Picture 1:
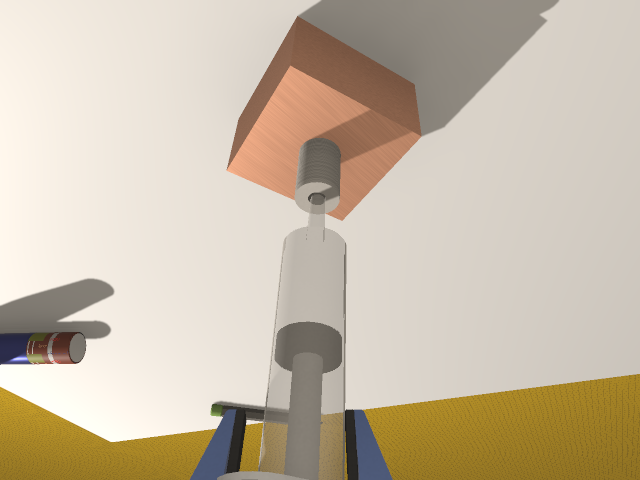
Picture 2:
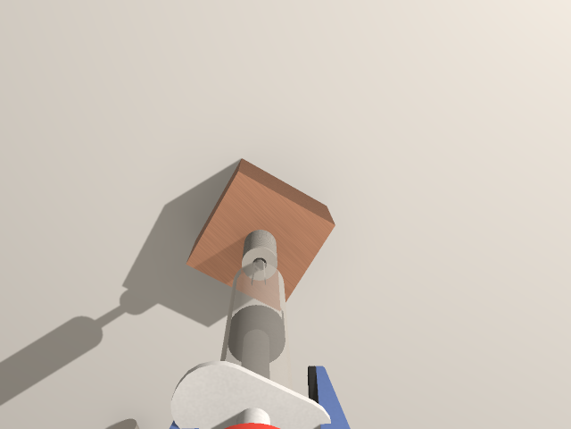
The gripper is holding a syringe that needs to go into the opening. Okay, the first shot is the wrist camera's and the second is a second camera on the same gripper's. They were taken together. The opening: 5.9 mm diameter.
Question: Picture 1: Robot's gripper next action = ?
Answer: It's lined up and straight, so guide it straight in.
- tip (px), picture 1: (317, 199)
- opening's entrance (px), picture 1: (317, 198)
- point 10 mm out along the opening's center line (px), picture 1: (315, 221)
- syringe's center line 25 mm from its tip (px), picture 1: (313, 259)
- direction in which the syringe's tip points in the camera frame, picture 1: [0.04, -0.77, 0.64]
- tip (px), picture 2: (259, 264)
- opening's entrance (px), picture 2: (259, 264)
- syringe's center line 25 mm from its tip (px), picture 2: (258, 291)
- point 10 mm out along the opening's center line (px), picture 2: (259, 274)
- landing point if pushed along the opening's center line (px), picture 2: (259, 264)
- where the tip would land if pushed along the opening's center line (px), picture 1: (317, 198)
